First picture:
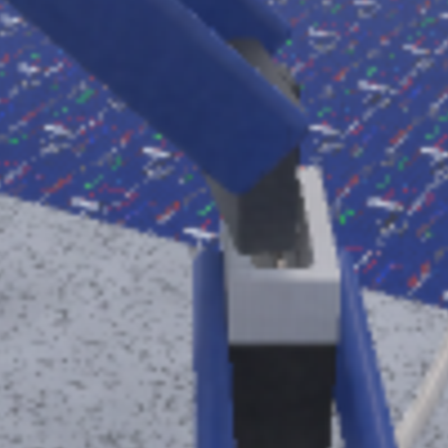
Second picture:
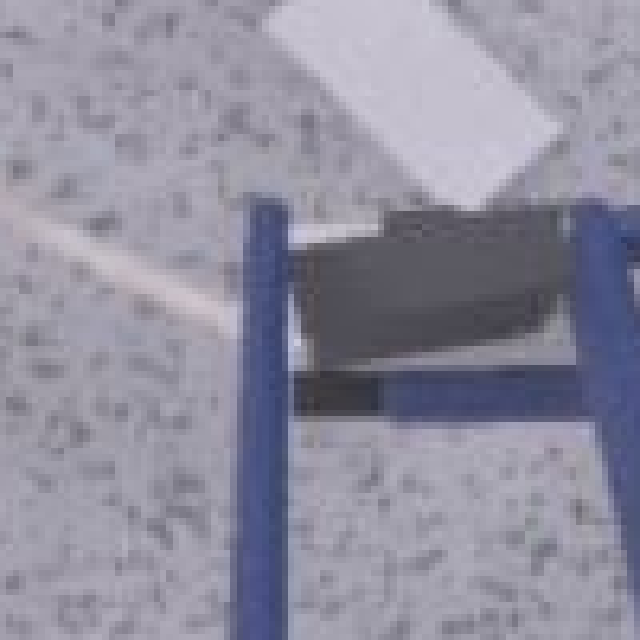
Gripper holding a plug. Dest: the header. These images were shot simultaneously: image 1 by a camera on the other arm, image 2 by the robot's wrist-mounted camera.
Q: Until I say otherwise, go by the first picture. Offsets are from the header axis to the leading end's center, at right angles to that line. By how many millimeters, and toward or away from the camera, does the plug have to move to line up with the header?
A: 1.2 mm toward the camera.
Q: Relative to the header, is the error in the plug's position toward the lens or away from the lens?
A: Away from the lens
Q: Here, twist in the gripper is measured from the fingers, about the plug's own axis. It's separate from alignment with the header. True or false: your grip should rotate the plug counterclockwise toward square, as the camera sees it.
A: False
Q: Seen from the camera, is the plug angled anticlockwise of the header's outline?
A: Yes
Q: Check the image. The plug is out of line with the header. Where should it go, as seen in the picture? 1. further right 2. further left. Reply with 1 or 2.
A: 1
